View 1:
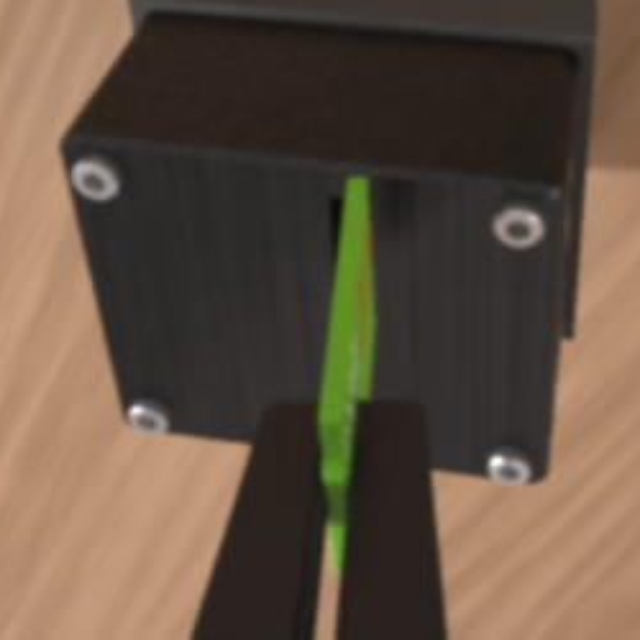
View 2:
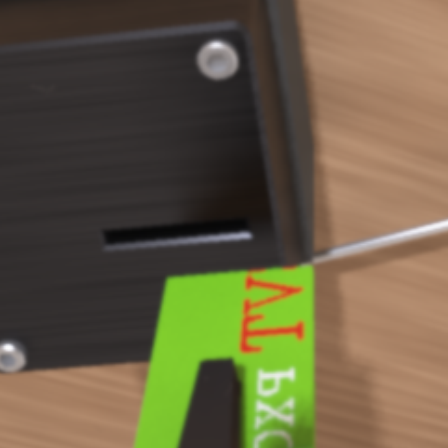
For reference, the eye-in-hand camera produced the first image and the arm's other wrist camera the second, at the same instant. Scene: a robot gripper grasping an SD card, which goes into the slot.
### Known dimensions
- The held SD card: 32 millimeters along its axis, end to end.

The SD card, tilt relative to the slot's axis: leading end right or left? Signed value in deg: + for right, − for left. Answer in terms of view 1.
-8.5

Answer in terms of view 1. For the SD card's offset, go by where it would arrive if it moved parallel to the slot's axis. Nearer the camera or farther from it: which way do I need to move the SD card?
Farther from it.

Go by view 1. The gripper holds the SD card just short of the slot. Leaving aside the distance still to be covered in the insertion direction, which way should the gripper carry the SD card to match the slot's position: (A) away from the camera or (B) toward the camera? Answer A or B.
A

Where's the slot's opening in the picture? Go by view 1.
(344, 271)

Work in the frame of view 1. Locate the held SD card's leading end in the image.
(362, 252)

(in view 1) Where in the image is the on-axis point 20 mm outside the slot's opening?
(303, 401)

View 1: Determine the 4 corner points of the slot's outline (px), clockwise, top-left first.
(327, 199), (351, 201), (360, 338), (338, 335)

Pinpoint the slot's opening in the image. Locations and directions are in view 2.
(174, 233)

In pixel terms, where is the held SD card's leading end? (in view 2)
(240, 275)

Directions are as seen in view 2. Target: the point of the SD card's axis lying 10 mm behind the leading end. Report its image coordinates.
(236, 324)

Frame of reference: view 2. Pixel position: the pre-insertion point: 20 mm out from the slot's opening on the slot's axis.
(152, 312)

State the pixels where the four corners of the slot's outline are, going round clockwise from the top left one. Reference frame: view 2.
(101, 232), (245, 219), (248, 234), (105, 247)

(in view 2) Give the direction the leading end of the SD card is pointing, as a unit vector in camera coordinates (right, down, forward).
[0.00, -0.52, 0.86]

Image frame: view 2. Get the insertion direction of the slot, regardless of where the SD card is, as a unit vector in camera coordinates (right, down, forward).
[0.02, -0.38, 0.92]

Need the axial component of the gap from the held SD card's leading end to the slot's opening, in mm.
7.0

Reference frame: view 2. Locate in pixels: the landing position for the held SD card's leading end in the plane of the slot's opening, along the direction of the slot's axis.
(244, 249)

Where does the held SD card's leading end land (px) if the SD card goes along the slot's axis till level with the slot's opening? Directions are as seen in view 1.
(374, 210)
